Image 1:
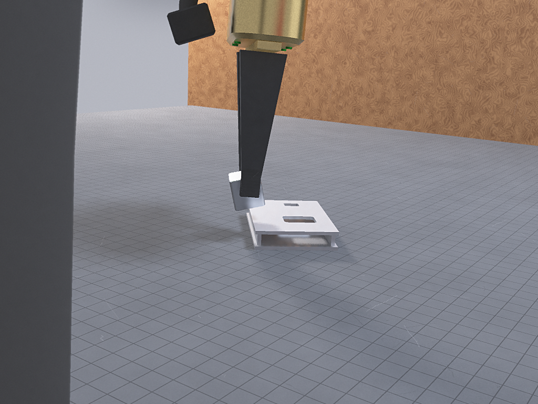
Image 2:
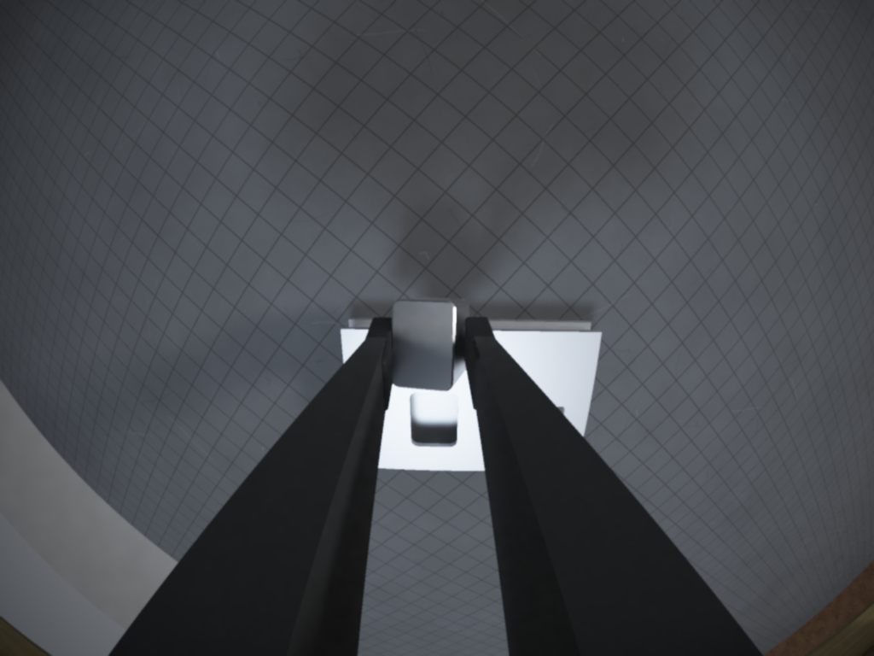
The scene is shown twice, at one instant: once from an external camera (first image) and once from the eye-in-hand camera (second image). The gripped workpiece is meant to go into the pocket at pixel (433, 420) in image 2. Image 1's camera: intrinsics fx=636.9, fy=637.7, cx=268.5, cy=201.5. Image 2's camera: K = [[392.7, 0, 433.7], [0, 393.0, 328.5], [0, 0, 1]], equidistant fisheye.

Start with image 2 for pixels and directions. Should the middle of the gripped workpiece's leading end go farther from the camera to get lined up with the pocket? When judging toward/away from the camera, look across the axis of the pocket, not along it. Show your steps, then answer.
Image 2: leading end at (442, 335), pocket at (433, 420)
Image 1: leading end at (249, 204), pocket at (299, 219)
Let g be the gap along the axis, d the offset away from image 2's camera, and s the offset to the right in image 2
s ≈ 0.8 mm
In image 2 it looks -28.9 mm out along the axis: 0.53 g + 0.85 d = -28.9
In image 1 it looks 10.1 mm out along the axis: 0.97 g + 0.03 d + 0.26 s = 10.1
Solving: g = 11.5 mm, d = -41.2 mm
Answer: Yes
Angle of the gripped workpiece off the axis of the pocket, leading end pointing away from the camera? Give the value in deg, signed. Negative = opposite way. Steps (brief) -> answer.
Leading end at (442, 335)
20 mm back along its center line: (427, 342)
If it were straight, that would be at (440, 358)
The difference has a component of 13.2 px closer to the camera
At about 3.2 px/mm, that's 13.2 / 3.2 = 4.1 mm
Its tail end leans asin(4.1 / 20) = 12° that way, so its leading end points farther from the camera
Answer: +12
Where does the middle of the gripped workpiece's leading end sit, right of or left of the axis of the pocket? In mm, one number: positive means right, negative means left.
+0.8
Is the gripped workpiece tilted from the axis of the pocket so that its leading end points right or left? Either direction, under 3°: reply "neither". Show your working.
Leading end at (442, 335)
20 mm back along its center line: (427, 342)
If it were straight, that would be at (440, 358)
The difference has a component of 14.1 px left
At about 3.45 px/mm, that's 14.1 / 3.45 = 4.1 mm
Its tail end leans asin(4.1 / 20) = 12° that way, so its leading end points right
Answer: Right
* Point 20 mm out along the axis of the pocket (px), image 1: (300, 195)
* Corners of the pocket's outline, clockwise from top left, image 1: (281, 216), (313, 216), (317, 222), (284, 222)
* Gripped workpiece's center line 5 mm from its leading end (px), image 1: (248, 198)
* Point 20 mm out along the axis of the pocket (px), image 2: (431, 449)
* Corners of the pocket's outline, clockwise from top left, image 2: (409, 391), (458, 392), (457, 447), (411, 446)
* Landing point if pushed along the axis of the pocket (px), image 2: (442, 324)
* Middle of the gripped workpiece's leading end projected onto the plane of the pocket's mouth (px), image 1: (249, 217)
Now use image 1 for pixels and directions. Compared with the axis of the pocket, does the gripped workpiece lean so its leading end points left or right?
Right
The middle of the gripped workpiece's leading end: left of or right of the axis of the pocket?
Left
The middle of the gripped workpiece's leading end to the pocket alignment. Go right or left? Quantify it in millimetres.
Right, 41.2 mm
